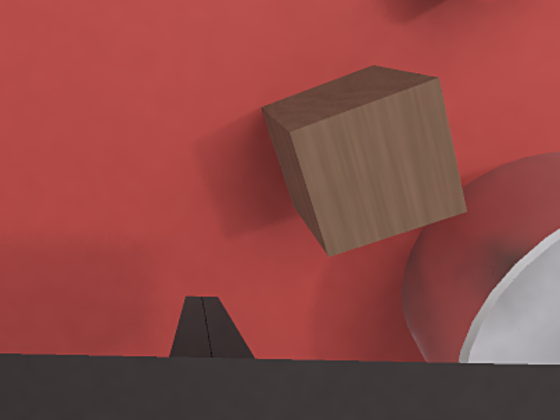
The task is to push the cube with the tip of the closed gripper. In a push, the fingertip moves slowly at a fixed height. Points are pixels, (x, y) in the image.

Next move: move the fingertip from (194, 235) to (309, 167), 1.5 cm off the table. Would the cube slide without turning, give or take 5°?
Yes
